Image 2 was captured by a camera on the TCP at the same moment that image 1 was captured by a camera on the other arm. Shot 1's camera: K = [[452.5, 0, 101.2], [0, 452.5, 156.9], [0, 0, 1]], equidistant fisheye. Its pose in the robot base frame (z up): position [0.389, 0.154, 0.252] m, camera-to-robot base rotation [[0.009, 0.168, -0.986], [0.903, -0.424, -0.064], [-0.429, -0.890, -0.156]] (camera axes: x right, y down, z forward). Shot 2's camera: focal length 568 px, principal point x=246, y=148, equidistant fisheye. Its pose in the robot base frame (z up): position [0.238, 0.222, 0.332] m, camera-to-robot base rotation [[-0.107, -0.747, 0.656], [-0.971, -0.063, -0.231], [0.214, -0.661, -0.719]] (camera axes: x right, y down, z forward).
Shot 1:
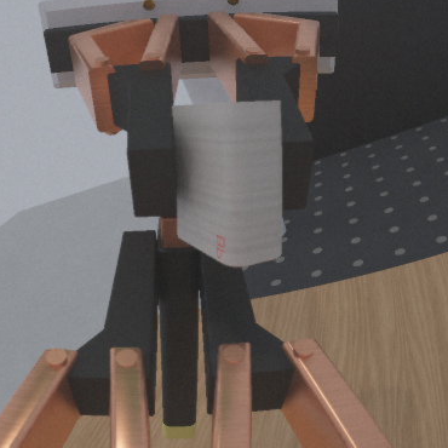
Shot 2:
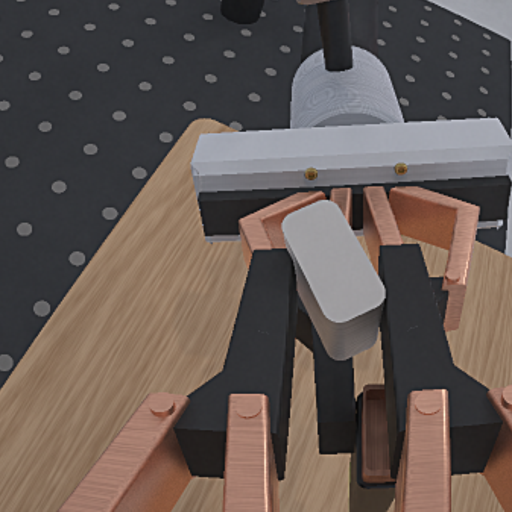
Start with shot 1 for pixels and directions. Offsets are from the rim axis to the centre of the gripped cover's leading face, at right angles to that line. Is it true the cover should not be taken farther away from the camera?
No

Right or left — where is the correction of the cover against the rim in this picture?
Left

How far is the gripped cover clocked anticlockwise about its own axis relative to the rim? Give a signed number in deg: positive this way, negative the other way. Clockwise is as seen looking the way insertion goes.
24

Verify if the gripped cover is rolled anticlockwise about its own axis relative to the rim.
Yes

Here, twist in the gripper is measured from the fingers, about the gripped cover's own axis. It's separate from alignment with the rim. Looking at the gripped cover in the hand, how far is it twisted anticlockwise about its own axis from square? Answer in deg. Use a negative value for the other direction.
25

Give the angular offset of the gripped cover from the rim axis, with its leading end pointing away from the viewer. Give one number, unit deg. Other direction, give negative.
-9

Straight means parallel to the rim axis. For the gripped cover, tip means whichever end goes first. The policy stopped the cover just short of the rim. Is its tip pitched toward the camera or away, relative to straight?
Its tip is pitched toward the camera.

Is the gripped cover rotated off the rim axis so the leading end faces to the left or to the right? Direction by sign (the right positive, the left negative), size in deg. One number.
0
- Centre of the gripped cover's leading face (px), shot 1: x=225, y=245
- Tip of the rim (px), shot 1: x=176, y=204
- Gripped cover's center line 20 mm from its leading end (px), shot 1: x=224, y=156
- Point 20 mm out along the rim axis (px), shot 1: x=172, y=137
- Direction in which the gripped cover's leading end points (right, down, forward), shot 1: [0.06, 0.99, 0.10]
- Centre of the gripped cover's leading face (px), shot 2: x=334, y=308
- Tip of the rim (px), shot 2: x=382, y=428
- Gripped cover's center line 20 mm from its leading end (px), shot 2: x=333, y=278
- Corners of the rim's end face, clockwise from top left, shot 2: x=362, y=384, x=399, y=382, x=403, y=474, x=363, y=476
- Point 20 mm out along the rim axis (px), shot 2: x=389, y=400
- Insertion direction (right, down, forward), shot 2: [0.14, 0.71, 0.69]
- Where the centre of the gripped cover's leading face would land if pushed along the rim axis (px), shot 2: x=334, y=312
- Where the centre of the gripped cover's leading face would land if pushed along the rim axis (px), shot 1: x=225, y=255
